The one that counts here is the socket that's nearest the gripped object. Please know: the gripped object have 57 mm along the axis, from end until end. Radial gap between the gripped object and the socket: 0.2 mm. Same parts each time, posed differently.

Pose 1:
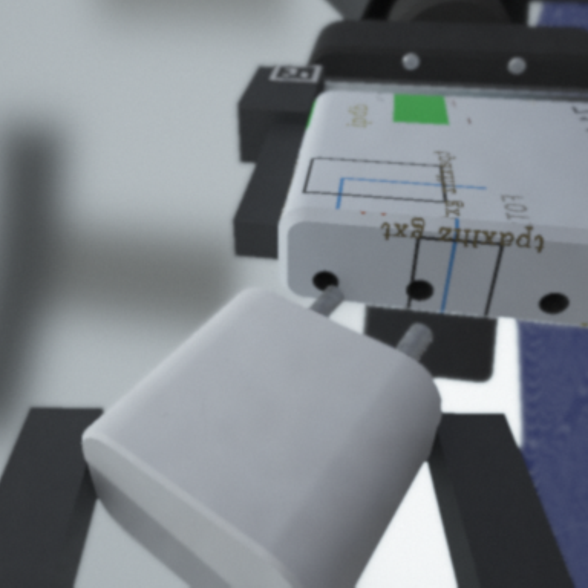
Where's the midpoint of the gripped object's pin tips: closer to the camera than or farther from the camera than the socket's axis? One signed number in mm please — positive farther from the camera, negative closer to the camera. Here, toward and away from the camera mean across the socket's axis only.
2.5
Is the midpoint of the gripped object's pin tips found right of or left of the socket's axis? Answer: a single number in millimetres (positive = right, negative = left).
1.4
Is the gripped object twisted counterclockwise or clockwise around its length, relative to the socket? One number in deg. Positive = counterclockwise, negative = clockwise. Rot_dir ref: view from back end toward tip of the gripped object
-1
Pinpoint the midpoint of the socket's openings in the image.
(372,285)

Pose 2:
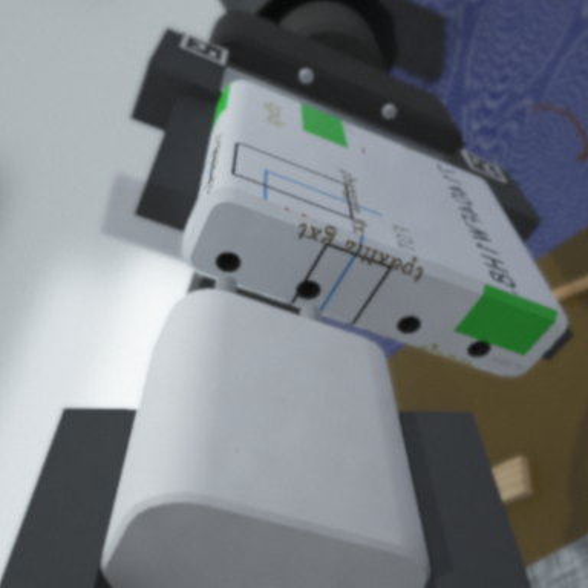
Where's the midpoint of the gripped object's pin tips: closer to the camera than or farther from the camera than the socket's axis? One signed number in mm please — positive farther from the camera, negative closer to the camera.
-0.1
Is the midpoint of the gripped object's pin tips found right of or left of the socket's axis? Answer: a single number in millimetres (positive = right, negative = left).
0.1
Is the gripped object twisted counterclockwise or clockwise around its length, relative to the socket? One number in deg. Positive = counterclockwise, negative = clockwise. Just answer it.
0
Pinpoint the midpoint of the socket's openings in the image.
(268,276)

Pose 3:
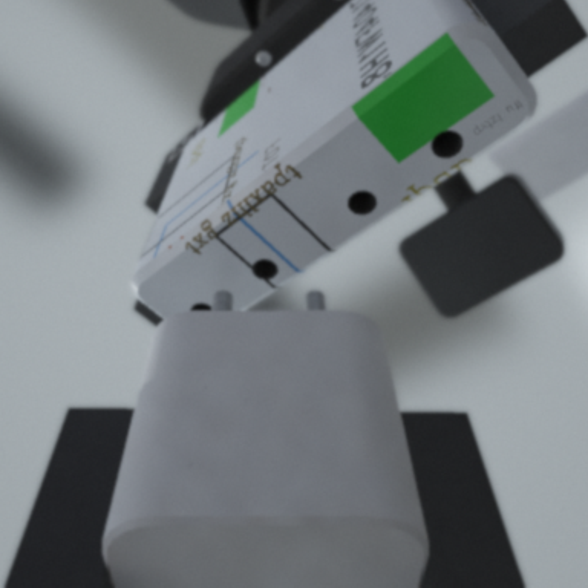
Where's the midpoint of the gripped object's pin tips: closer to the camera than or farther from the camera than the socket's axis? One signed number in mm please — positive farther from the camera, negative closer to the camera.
-3.3
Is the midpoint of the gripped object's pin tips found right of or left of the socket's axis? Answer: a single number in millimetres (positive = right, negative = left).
7.7
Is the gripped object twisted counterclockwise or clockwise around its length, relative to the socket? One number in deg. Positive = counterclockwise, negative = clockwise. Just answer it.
-42
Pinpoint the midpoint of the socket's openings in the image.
(232,291)

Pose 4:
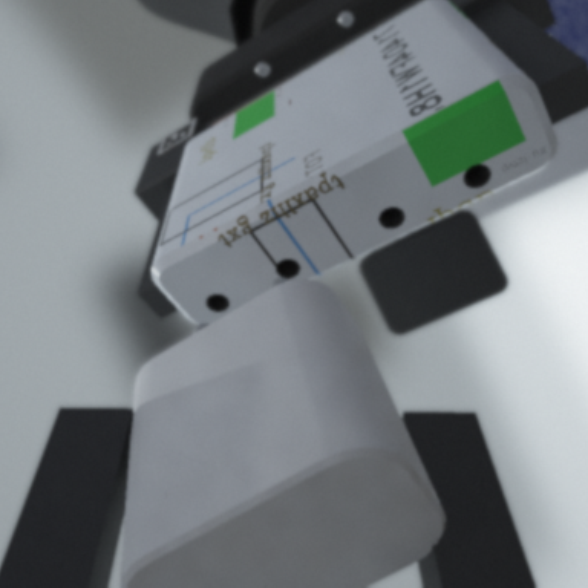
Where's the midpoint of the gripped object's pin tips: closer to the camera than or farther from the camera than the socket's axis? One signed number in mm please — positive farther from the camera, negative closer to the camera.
-2.7
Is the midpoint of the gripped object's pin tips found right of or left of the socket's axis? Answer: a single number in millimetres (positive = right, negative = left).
-2.1
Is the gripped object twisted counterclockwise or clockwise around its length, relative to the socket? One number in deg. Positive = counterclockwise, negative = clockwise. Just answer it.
-1
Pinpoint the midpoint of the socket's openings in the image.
(252,286)

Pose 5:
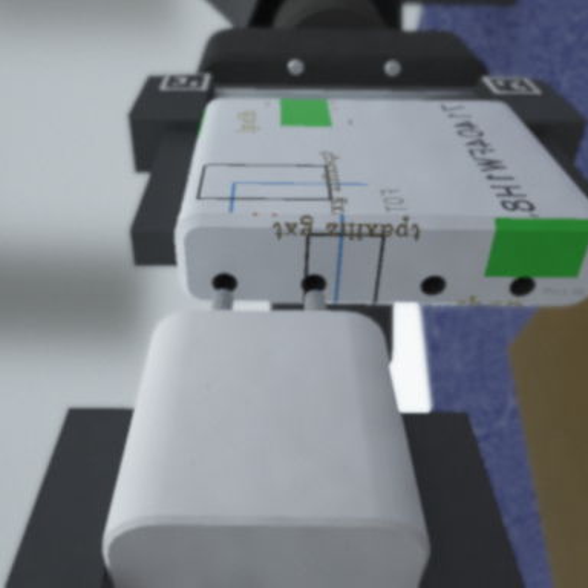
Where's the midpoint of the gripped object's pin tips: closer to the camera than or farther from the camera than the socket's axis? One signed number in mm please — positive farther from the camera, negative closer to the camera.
0.1
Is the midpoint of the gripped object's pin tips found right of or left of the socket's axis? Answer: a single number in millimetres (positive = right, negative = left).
0.0
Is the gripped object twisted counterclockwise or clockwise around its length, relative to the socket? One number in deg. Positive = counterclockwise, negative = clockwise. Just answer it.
0
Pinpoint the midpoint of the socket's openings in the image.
(269,283)

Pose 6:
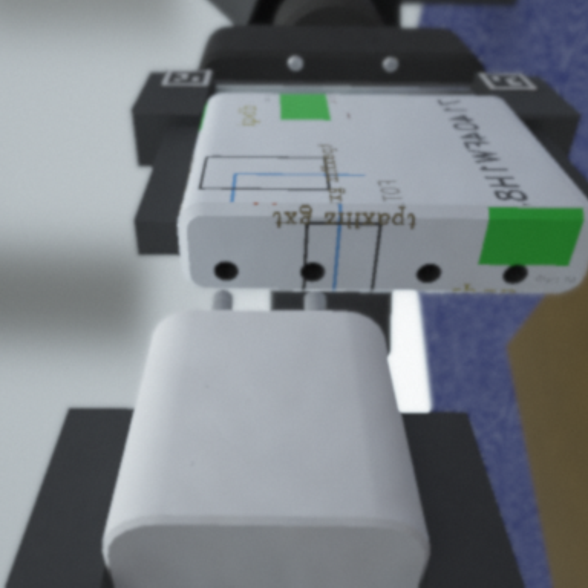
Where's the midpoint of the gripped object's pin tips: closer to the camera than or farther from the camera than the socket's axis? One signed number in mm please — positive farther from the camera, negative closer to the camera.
0.0
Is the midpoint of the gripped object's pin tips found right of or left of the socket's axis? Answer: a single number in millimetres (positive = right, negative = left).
0.0
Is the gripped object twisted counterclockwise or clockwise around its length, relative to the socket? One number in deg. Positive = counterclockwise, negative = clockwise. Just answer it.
0
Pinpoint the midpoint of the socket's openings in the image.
(269,271)

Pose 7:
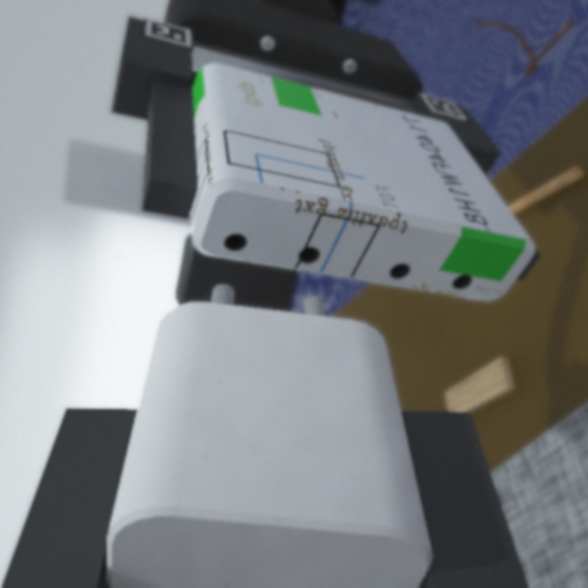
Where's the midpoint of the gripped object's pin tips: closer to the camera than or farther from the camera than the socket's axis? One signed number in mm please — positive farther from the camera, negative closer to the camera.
-6.4
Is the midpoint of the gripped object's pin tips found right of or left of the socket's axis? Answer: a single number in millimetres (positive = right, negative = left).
-2.8
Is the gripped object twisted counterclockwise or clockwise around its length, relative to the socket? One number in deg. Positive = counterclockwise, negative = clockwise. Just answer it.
10
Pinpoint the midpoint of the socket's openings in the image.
(273,249)

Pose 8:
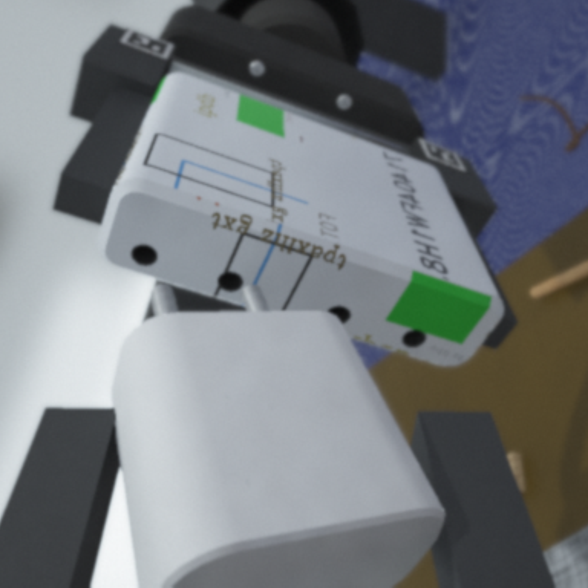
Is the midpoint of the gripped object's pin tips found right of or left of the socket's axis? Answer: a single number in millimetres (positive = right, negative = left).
4.6
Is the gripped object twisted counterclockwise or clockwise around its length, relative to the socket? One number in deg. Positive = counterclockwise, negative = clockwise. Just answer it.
5
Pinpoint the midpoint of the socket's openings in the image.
(187,268)
